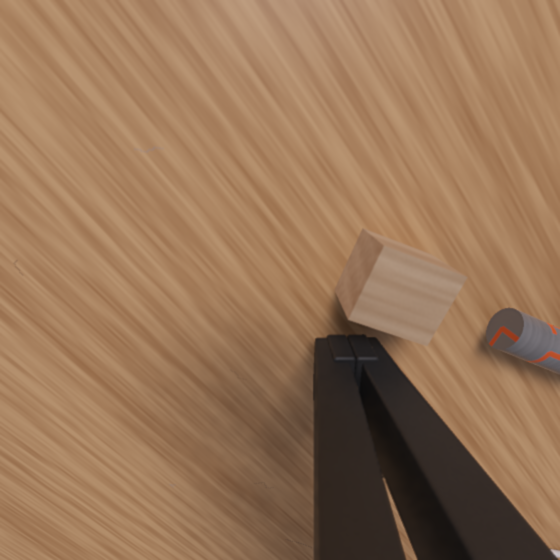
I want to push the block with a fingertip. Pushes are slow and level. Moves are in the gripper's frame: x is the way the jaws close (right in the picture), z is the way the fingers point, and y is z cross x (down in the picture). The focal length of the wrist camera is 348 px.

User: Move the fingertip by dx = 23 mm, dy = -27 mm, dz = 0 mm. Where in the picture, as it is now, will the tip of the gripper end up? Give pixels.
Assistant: (414, 295)

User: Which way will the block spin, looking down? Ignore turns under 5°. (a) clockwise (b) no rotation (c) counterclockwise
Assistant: c

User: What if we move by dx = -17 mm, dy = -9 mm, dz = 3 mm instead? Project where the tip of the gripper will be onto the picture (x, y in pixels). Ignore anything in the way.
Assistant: (299, 337)

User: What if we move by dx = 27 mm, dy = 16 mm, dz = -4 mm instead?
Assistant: (414, 403)
